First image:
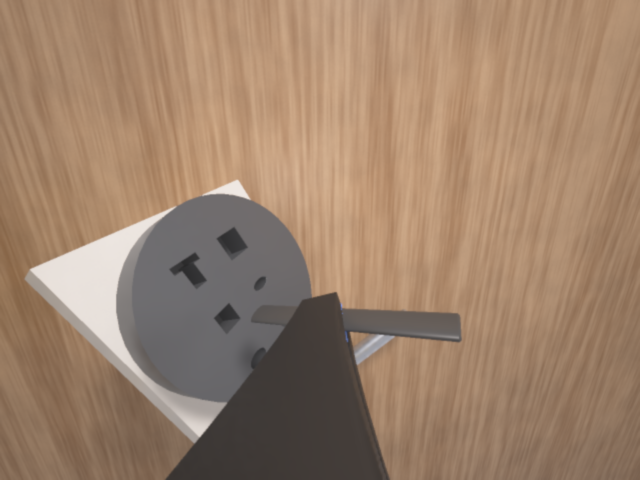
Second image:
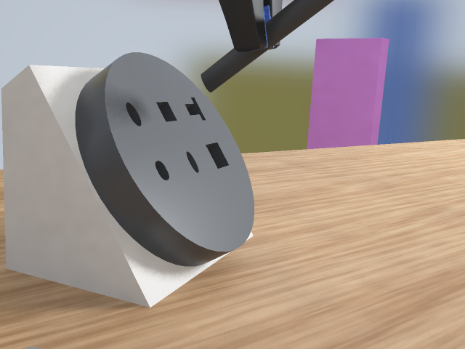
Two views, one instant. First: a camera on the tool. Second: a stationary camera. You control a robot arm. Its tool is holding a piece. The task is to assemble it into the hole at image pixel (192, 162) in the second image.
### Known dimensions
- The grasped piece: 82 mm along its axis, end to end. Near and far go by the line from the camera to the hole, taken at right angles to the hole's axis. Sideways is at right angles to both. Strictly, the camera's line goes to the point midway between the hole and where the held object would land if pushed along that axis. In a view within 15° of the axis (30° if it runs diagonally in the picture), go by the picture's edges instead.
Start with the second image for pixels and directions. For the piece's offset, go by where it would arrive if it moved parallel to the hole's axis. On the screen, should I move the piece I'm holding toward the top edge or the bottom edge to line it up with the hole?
bottom
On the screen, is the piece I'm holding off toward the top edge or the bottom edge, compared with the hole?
top
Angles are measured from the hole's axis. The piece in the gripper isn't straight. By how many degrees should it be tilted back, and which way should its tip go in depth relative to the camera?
10.0°, tip toward the camera
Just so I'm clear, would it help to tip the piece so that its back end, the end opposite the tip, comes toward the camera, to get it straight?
No
